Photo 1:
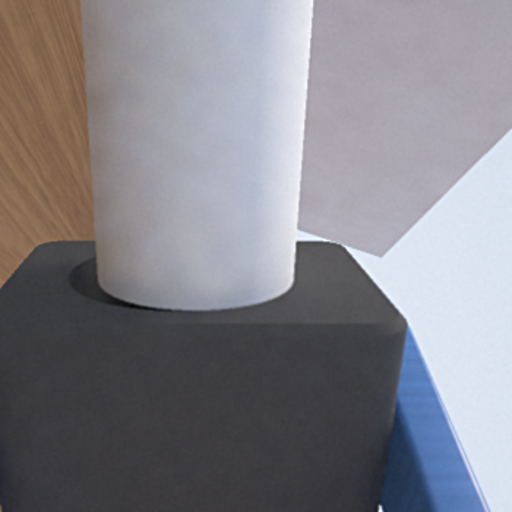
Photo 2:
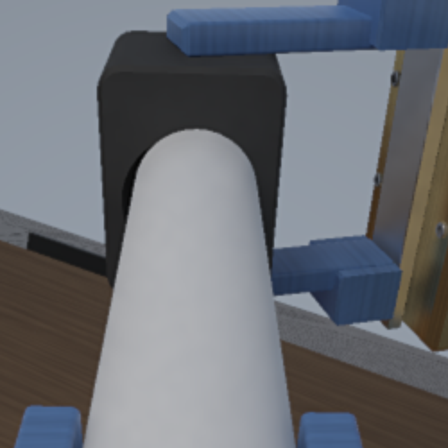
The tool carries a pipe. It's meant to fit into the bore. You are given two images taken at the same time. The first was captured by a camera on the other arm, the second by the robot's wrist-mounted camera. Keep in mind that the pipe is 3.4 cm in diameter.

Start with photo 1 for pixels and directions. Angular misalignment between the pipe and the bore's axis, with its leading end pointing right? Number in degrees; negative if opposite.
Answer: 0
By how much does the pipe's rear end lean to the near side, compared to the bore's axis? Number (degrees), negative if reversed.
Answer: 0
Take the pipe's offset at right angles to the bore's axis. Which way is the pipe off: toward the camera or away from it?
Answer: Toward the camera, 2.0 mm.
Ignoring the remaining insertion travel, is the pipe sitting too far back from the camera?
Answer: No.
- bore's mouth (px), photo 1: (175, 273)
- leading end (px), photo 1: (195, 275)
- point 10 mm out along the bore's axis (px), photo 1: (174, 217)
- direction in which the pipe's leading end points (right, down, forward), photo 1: [0.00, 0.91, 0.42]
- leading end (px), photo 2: (195, 191)
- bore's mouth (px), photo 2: (188, 204)
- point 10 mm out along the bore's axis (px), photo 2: (188, 218)
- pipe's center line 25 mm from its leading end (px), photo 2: (194, 228)
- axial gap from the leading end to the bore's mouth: 0.2 mm
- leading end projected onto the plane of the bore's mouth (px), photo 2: (195, 191)
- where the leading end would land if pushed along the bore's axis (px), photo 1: (195, 276)
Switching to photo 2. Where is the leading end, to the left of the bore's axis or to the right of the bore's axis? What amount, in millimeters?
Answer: 1.9 mm right
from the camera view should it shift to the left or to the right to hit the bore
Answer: to the left
